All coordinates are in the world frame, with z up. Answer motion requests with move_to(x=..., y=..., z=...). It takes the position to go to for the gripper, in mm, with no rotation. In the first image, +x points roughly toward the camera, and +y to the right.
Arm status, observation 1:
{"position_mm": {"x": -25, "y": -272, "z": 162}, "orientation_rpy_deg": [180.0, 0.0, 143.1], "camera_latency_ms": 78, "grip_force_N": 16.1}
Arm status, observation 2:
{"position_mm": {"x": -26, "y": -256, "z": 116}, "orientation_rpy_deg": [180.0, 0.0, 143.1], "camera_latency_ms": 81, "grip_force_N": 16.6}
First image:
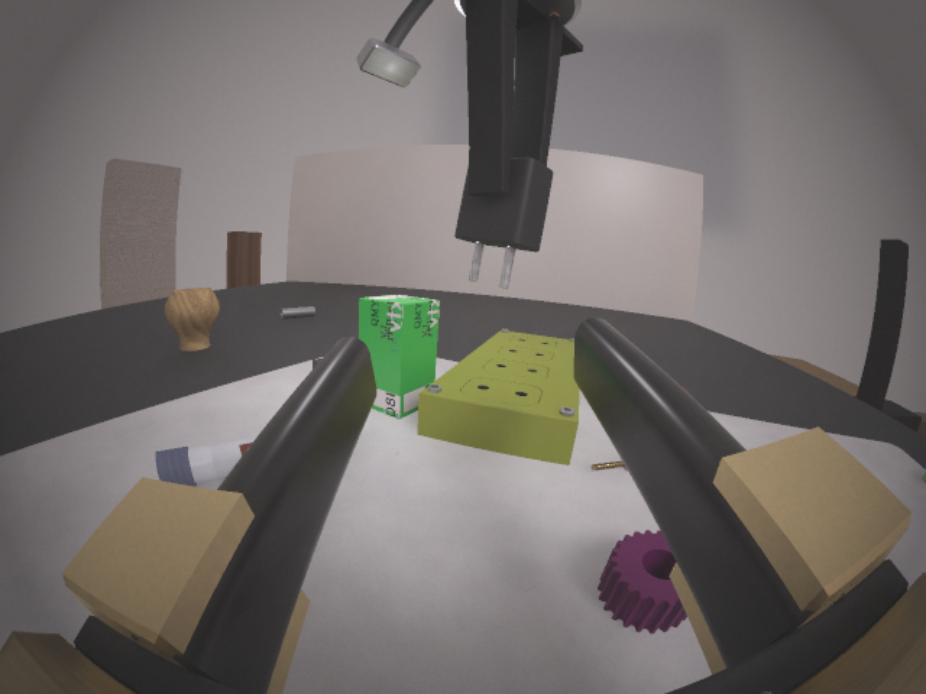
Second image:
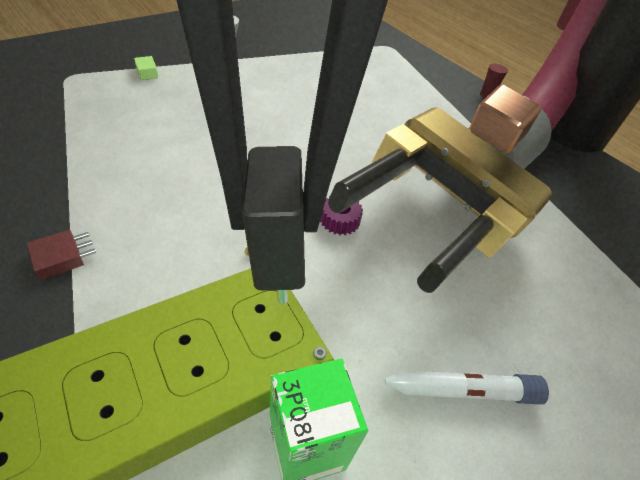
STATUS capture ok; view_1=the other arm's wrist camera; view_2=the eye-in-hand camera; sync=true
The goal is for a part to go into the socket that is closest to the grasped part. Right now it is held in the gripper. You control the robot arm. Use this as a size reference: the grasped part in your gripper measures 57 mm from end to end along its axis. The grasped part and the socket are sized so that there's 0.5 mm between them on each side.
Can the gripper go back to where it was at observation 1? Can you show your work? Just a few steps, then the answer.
Now at {"x": -26, "y": -256, "z": 116}
Move by {"x": 1, "y": -16, "z": 46}
x: -26 + 1 = -25
y: -256 - 16 = -272
z: 116 + 46 = 162
Answer: move_to(x=-25, y=-272, z=162)
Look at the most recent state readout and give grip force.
16.6 N
